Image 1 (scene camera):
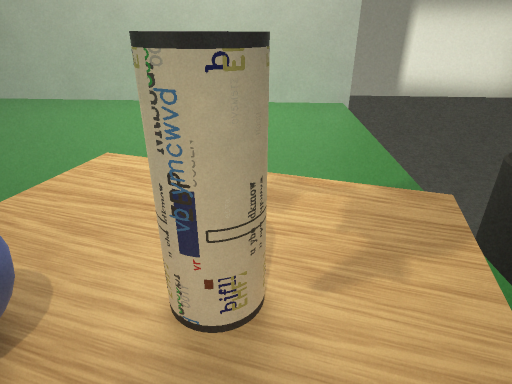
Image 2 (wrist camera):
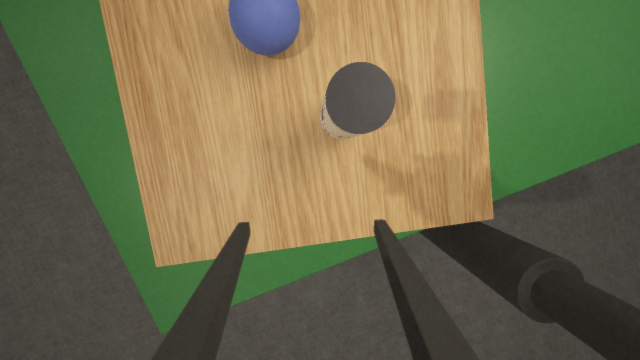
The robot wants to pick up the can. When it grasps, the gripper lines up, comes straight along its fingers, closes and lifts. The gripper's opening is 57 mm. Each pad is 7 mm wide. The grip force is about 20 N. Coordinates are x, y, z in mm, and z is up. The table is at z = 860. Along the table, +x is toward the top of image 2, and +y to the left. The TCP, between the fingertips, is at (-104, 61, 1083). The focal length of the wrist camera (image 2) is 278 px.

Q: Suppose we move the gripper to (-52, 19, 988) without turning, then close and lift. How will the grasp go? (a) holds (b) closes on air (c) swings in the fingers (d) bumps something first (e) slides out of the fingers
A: e

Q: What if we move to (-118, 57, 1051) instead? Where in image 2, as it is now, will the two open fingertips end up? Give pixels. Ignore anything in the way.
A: (269, 235) and (367, 233)

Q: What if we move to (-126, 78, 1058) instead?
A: (229, 252) and (332, 250)

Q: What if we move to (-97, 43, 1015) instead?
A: (296, 189) and (377, 188)

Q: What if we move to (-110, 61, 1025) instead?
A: (269, 211) and (354, 209)
